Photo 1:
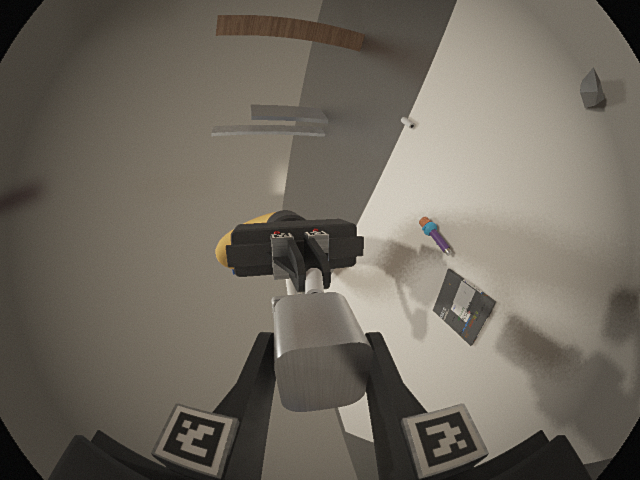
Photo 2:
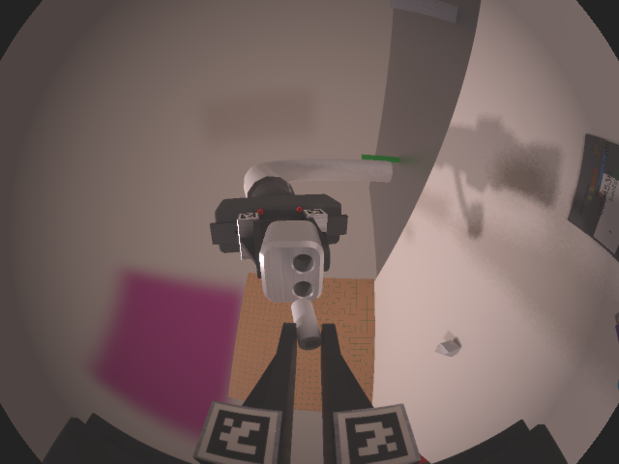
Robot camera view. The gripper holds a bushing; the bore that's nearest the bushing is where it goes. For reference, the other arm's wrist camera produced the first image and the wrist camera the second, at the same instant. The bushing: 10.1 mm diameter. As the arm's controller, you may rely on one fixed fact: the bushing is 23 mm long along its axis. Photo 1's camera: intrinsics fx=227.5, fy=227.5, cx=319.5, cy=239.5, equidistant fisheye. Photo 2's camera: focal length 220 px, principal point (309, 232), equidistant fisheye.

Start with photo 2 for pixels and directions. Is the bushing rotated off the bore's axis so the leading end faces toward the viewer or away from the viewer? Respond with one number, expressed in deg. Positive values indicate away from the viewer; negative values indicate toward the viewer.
-7
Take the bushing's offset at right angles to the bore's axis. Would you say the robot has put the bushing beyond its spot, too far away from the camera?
No
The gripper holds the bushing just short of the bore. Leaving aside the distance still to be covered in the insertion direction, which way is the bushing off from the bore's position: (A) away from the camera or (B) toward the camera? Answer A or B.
B
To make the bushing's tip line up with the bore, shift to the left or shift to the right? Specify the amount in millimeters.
1.5 mm right
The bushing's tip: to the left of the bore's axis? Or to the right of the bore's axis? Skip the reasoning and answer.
left
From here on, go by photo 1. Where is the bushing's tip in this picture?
(314, 296)
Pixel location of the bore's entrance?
(323, 309)
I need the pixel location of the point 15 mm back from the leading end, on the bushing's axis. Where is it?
(314, 281)
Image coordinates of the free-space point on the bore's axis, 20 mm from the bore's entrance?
(317, 289)
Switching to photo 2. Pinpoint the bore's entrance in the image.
(303, 290)
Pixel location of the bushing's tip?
(301, 306)
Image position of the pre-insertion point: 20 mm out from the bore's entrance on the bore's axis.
(305, 314)
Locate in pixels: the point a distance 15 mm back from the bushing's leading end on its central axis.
(307, 330)
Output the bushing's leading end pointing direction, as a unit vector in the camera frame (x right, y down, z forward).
[-0.19, -0.45, 0.87]
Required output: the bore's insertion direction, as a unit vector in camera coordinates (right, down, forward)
[-0.08, -0.36, 0.93]
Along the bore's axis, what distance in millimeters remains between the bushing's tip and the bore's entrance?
17.1 mm
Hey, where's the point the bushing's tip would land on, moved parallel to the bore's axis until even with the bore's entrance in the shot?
(300, 286)
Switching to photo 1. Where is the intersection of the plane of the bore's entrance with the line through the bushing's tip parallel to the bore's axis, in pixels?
(320, 314)
